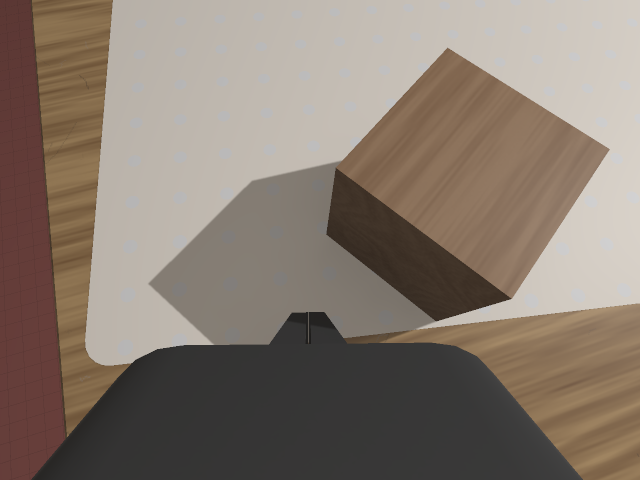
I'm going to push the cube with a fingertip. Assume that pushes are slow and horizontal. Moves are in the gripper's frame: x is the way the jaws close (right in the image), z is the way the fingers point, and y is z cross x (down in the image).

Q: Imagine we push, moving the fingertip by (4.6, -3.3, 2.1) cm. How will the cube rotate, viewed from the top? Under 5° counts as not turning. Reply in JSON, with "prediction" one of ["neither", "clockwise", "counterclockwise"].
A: {"prediction": "neither"}
